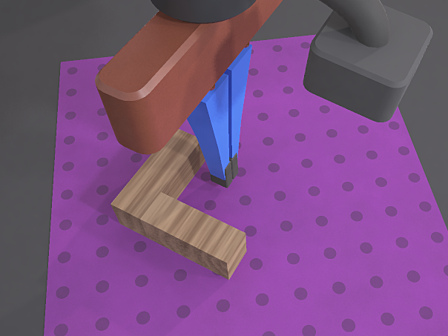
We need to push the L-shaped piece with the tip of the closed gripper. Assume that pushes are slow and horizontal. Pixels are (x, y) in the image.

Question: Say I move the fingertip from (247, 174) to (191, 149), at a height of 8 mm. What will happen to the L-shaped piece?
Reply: It slides, and turns counterclockwise by about 15° (seen from above).
